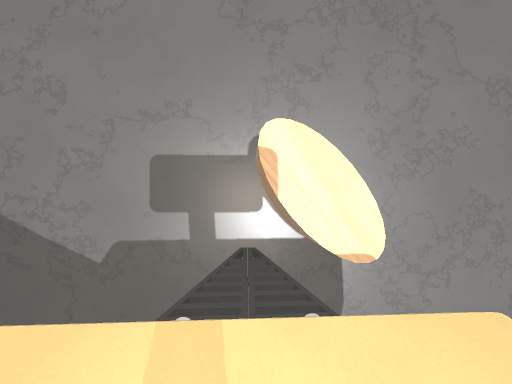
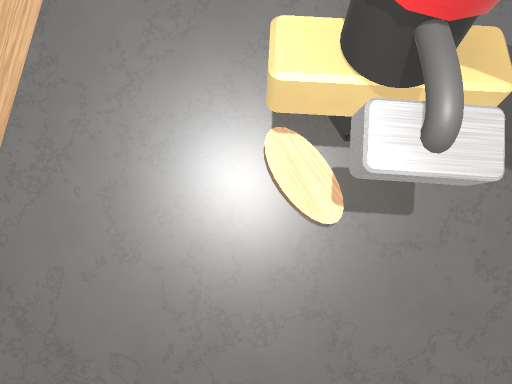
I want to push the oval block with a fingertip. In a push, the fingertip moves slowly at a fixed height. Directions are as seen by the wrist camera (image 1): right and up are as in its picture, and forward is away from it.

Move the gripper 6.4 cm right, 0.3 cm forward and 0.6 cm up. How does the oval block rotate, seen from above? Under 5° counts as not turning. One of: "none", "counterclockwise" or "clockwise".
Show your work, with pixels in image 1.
The push goes from (247, 251) to (362, 238).
In image 1, it goes mostly right.
The center of mass is at (310, 192).
The push's line passes below the center of mass.
Pushing right, below the center of mass, turns it counterclockwise.
Answer: counterclockwise

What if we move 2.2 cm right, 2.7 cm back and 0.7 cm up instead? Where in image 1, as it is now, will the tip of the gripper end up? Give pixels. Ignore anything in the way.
(297, 251)
